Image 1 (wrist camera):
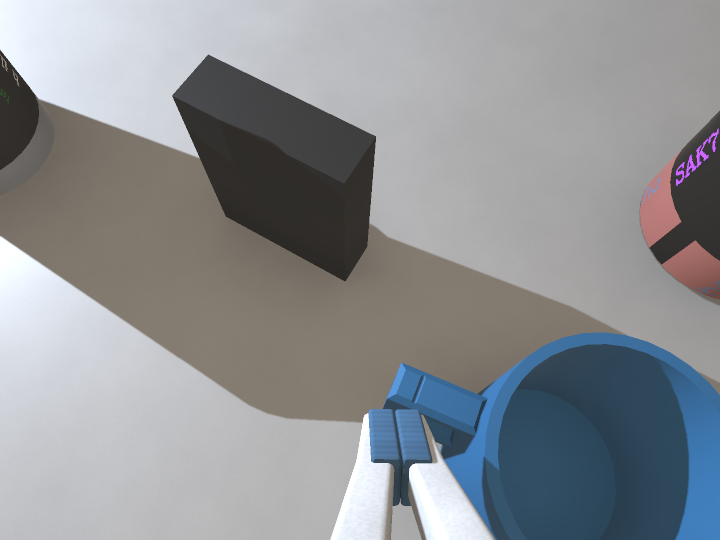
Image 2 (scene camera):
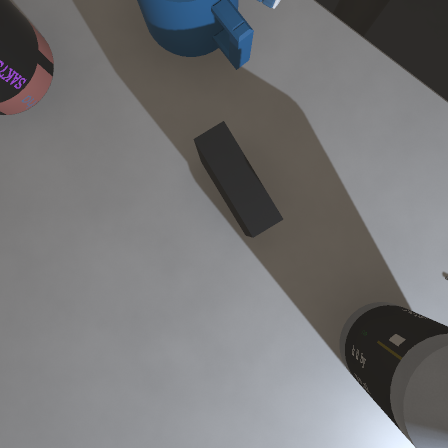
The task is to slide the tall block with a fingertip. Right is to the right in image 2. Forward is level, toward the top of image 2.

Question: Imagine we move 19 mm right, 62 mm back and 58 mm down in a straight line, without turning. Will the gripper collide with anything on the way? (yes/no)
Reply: no
